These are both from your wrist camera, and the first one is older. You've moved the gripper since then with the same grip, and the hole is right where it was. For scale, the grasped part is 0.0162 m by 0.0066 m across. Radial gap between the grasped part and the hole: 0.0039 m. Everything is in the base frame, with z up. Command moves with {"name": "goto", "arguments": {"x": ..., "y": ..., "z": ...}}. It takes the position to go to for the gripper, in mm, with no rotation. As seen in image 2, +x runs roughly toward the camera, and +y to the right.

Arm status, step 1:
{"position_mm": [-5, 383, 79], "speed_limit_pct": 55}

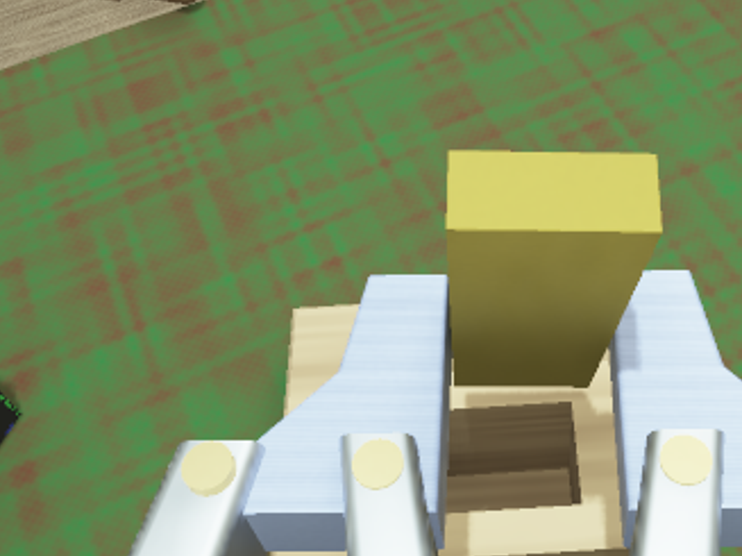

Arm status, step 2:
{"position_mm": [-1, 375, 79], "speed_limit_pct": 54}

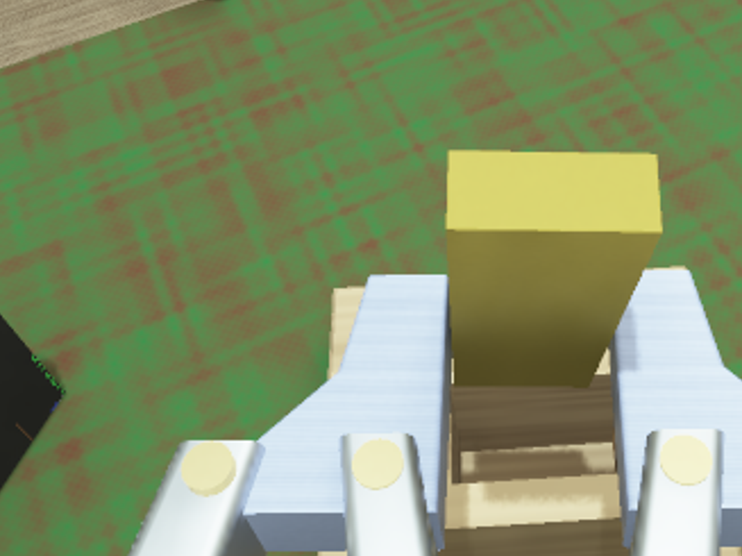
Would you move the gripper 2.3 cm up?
{"name": "goto", "arguments": {"x": -1, "y": 375, "z": 102}}

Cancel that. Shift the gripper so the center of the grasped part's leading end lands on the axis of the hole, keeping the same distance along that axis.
{"name": "goto", "arguments": {"x": 0, "y": 377, "z": 79}}

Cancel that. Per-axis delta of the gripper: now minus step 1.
[4, -8, 0]
